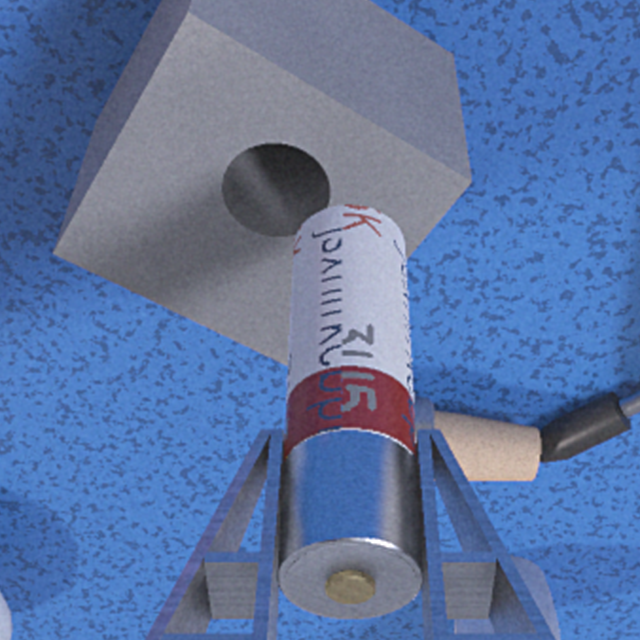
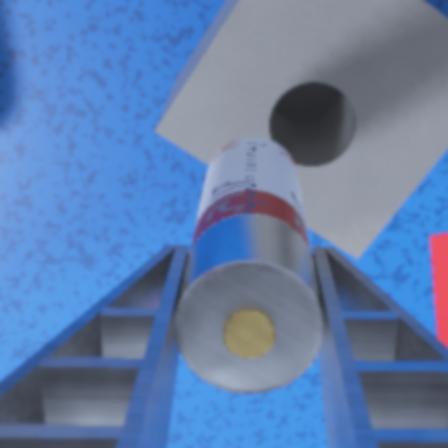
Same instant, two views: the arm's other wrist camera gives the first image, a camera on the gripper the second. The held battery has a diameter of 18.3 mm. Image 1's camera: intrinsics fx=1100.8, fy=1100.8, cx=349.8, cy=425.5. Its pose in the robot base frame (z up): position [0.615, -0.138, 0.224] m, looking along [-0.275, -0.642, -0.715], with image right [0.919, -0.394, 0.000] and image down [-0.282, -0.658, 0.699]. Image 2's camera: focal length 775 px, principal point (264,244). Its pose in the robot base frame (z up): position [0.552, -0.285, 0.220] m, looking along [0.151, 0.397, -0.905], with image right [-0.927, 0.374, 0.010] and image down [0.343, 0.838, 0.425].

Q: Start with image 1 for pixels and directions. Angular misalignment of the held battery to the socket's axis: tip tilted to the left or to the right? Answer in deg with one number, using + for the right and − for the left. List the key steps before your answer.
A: Tip at (349,248)
50 mm back along its center line: (350,488)
If it were straight, that would be at (349,470)
The difference has a component of 2.9 px to the right
At about 7.52 px/mm, that's 2.9 / 7.52 = 0.4 mm
Its tail end leans asin(0.4 / 50) = 0° that way
Answer: 0
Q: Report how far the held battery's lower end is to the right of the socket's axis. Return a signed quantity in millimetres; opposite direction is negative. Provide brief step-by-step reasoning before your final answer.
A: Tip at (349,248), socket at (276,191)
Gap along the axis ≈ 24.3 mm
Pushed straight in, it lands at (349,169)
Its miss has a component of 72.1 px to the right
Scale that way ≈ 5.52 px/mm
Offset = 72.1 / 5.52 = 13.1 mm
Answer: +13.1
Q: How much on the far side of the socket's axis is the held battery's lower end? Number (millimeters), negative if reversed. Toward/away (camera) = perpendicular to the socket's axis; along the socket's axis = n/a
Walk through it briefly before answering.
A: Image 1: tip at (349,248), socket at (276,191)
Image 2: tip at (252,181), socket at (312,125)
Let g be the gap along the axis, d the offset away from image 1's camera, and s the offset to the right in image 1
s ≈ 13.1 mm
In image 1 it looks 7.9 mm out along the axis: 0.54 g + 0.84 d - 0.05 s = 7.9
In image 2 it looks 8.0 mm out along the axis: 0.29 g - 0.91 d - 0.31 s = 8.0
Solving: g = 24.4 mm, d = -5.5 mm
Answer: -5.5
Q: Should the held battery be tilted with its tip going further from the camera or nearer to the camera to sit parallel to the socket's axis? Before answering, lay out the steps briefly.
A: If it were straight, the held battery would be seen about 35° from end-on
It's seen about 39° from end-on
Its tail end leans 39 - 35 = 4° further from the camera, so its tip points nearer to the camera
Answer: further
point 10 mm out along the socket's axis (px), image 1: (273,222)
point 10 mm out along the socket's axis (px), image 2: (315,138)
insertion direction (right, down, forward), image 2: [-0.01, -0.42, 0.91]
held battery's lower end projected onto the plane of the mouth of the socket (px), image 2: (253,143)
